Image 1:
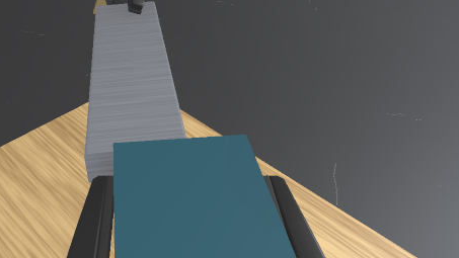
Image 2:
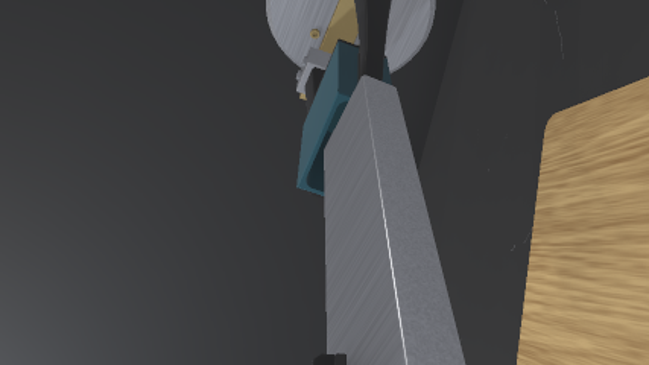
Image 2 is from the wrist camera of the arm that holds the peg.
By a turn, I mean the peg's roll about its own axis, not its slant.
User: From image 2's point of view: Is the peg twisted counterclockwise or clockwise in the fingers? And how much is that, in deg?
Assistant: clockwise, 23°
